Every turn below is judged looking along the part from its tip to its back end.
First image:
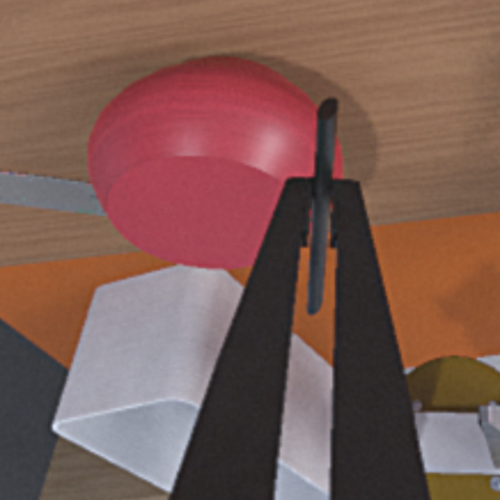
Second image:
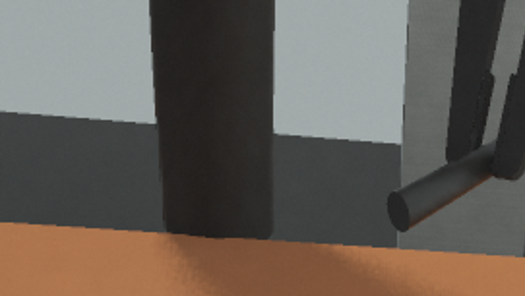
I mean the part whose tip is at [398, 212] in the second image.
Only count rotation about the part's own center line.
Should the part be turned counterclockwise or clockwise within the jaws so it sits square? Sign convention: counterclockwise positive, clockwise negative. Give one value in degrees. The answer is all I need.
-20

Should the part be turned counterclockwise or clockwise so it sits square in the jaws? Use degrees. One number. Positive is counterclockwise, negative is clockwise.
-20

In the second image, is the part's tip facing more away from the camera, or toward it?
Toward
